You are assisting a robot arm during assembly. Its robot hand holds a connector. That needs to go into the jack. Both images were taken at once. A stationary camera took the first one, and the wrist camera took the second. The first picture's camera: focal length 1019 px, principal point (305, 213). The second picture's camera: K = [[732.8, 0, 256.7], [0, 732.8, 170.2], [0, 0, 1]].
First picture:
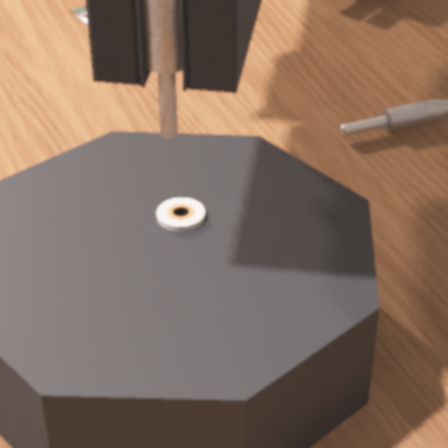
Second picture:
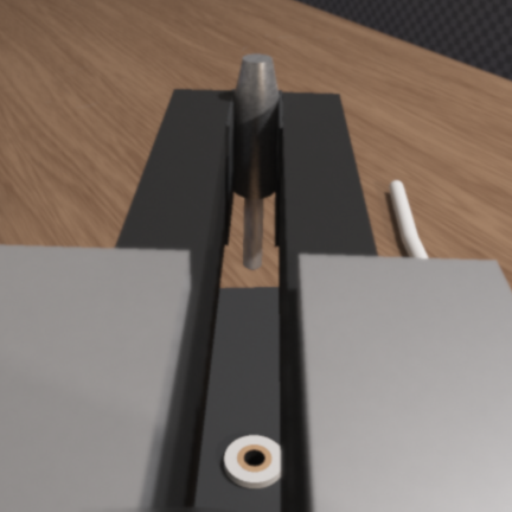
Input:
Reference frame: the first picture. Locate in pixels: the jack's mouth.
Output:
(180, 211)
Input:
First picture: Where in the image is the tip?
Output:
(169, 135)
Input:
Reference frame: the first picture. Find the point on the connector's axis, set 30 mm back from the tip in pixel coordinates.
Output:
(164, 13)
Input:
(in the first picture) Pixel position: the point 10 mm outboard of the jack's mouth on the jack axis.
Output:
(179, 180)
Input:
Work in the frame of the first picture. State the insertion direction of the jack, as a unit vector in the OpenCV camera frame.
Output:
[-0.04, 0.80, 0.60]
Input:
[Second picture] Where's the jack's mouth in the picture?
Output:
(254, 458)
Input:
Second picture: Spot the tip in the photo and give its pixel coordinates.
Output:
(252, 266)
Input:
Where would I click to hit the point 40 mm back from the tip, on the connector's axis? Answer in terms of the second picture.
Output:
(256, 83)
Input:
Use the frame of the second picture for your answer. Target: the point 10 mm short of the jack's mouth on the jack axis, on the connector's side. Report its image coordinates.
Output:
(255, 421)
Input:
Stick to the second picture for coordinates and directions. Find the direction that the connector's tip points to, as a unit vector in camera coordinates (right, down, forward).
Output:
[-0.02, 0.90, 0.43]
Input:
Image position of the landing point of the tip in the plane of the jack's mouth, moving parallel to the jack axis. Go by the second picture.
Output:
(249, 395)
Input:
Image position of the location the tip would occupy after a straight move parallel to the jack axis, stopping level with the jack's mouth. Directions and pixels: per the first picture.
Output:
(174, 255)
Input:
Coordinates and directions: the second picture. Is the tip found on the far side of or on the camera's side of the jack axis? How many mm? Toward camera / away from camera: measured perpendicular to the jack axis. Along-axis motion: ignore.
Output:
far side, 18.2 mm
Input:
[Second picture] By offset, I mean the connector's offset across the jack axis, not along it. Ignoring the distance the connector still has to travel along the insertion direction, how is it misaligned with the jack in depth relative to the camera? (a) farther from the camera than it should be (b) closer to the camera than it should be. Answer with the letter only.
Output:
a
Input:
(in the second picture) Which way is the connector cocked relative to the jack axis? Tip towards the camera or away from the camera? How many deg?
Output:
0°
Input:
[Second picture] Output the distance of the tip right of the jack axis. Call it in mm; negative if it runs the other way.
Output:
-1.5
